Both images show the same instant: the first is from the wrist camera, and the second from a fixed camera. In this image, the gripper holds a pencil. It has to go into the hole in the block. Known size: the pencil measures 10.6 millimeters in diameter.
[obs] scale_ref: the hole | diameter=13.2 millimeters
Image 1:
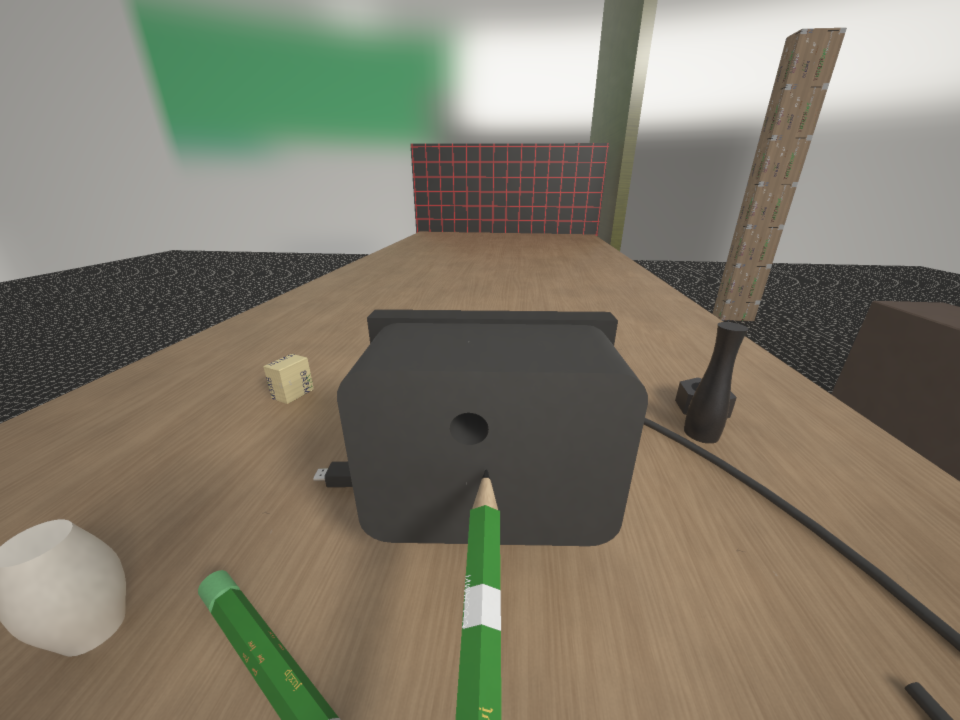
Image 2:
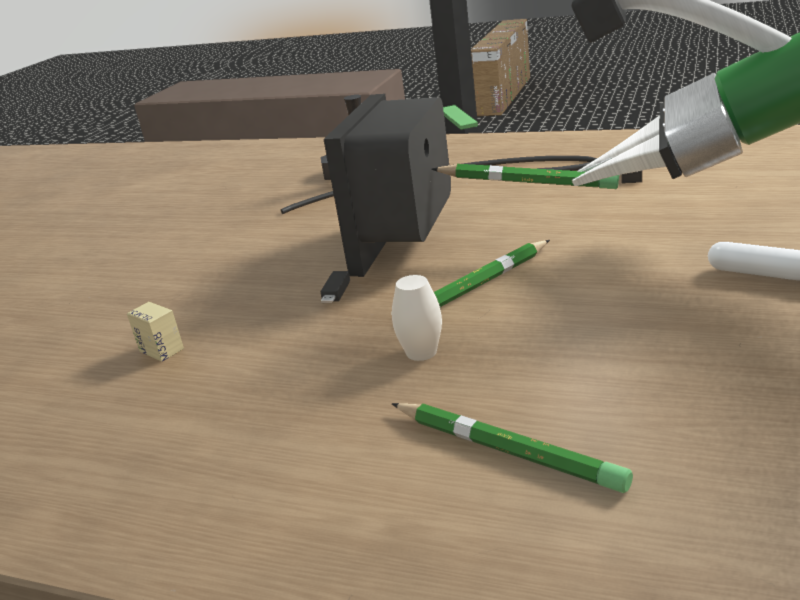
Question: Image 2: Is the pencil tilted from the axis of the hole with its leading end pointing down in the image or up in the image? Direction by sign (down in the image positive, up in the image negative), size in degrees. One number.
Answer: -6
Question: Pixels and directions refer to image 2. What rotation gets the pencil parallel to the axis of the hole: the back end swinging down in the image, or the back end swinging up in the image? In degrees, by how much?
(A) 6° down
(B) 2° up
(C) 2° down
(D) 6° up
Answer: D
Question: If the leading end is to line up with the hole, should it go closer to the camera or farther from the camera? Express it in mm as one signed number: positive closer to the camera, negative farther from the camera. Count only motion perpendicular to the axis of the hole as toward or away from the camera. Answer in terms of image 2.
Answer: 11.3
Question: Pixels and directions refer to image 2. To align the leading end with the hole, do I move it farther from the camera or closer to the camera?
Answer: Closer
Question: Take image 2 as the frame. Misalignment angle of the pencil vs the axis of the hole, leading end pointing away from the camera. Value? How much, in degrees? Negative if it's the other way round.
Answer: -1
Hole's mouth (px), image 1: x=469, y=429
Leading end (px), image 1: x=486, y=470
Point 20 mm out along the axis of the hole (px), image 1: x=465, y=470
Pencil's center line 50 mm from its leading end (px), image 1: x=481, y=633
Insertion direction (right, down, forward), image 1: [0.02, -0.41, 0.91]
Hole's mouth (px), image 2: x=426, y=147
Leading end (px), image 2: x=431, y=169
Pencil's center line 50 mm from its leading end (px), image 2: x=502, y=173
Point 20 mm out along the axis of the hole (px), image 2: x=454, y=146
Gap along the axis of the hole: 0.2 mm
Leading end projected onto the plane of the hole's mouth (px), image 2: x=431, y=169
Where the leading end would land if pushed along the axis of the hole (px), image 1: x=486, y=470
